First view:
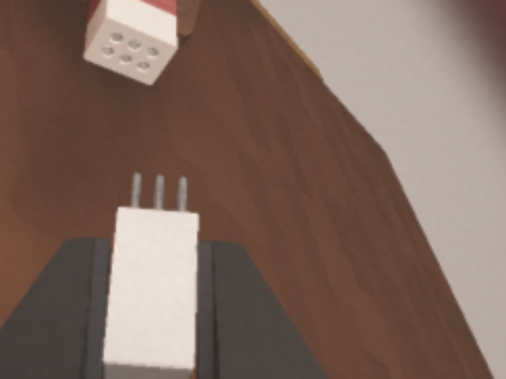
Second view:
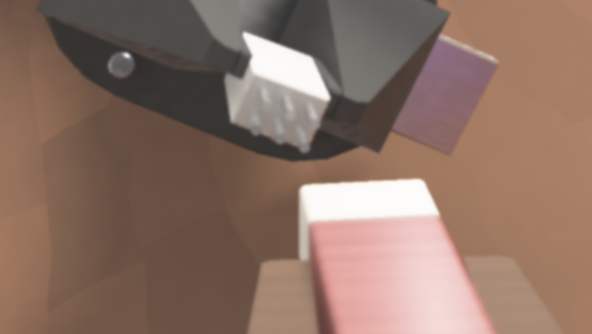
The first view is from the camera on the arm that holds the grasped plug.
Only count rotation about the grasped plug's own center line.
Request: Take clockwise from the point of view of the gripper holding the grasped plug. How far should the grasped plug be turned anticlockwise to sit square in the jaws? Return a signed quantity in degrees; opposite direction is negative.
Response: 3
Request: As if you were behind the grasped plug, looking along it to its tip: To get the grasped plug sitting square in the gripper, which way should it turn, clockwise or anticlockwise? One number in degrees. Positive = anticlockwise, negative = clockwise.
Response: 3
